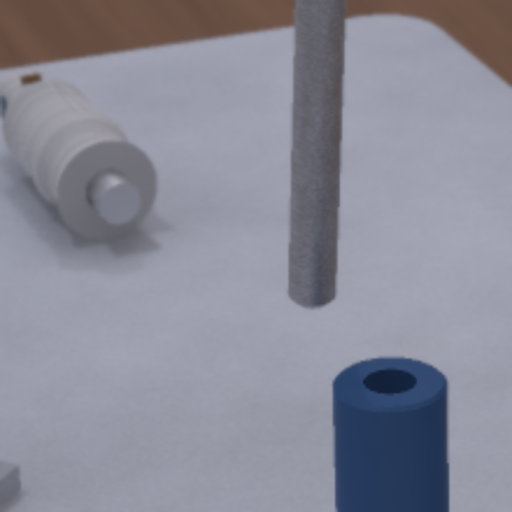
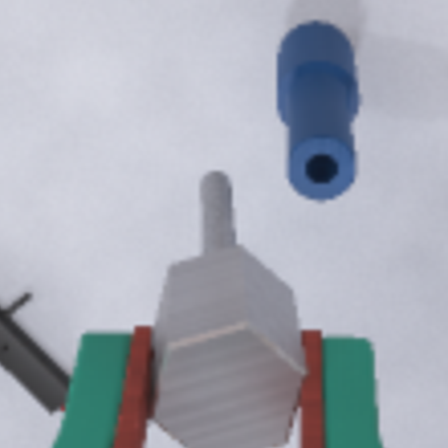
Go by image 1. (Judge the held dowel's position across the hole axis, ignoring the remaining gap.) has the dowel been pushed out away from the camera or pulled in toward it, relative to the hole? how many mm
pushed out away from the camera, 15.2 mm
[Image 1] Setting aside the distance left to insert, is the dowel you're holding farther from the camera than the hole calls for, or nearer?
Farther
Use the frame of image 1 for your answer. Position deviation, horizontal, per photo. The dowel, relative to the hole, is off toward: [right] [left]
Left
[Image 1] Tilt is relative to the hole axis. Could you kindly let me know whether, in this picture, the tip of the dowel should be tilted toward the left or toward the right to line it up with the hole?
The tip should be tilted toward the right.
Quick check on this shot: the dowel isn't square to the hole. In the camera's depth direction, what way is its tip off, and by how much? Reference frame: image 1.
Away from the camera, 3.2°
